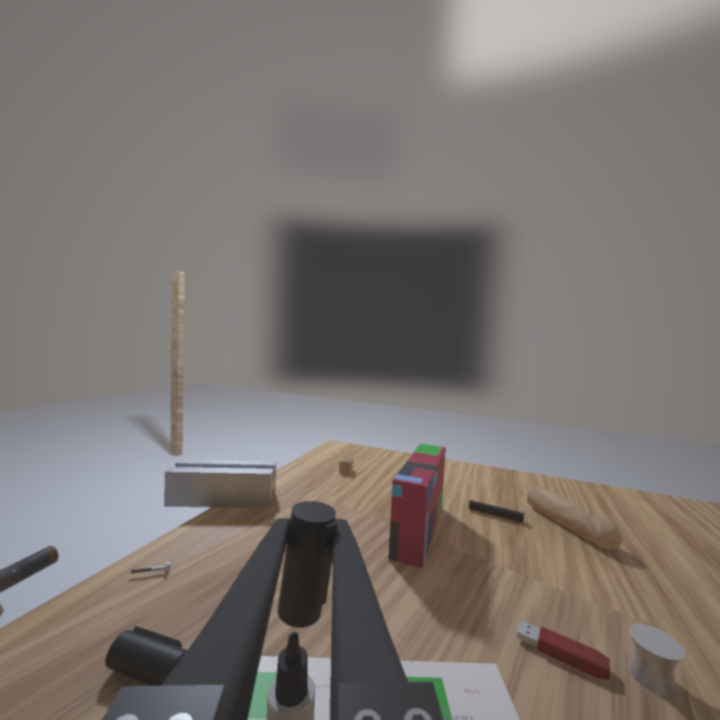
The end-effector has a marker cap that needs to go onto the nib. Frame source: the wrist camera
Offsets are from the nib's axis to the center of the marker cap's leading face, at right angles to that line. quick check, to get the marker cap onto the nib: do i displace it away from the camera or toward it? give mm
toward the camera, 3.1 mm
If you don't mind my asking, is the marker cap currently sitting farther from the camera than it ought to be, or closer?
farther
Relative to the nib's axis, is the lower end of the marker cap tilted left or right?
left
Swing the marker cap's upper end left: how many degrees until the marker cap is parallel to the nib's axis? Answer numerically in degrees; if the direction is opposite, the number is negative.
6
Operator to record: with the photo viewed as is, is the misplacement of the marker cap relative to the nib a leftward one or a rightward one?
Rightward
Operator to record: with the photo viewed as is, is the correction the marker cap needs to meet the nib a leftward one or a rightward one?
Leftward
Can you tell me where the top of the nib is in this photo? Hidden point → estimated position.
(293,635)
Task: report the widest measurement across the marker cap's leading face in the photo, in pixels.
44
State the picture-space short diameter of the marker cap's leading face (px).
33
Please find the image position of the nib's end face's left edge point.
(288,636)
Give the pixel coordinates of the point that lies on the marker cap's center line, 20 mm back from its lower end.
(306,562)
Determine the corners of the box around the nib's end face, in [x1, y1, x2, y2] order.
[288, 631, 298, 639]
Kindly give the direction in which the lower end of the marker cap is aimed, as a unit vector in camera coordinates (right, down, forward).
[-0.14, 0.99, 0.04]
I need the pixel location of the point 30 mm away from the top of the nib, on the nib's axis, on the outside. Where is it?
(296,562)
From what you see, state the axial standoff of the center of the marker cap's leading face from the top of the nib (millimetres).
7.5
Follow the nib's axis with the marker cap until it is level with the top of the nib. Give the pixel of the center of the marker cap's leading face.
(298,629)
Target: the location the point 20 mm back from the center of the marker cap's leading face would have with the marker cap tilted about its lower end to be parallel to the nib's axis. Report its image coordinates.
(301,563)
